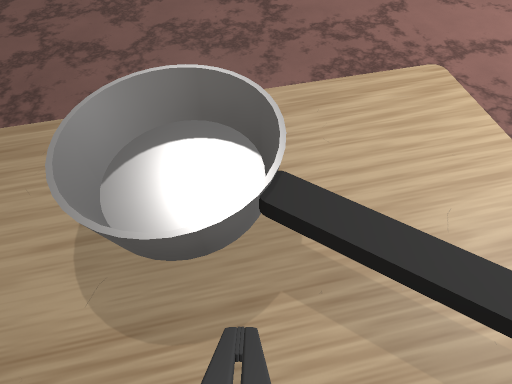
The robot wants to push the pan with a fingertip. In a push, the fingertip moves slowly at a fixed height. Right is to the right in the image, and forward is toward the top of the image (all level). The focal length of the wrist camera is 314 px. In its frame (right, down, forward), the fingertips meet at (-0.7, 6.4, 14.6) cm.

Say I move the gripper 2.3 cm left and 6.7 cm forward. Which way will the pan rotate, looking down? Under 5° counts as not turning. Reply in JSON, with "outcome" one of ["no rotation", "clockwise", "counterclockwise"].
{"outcome": "no rotation"}
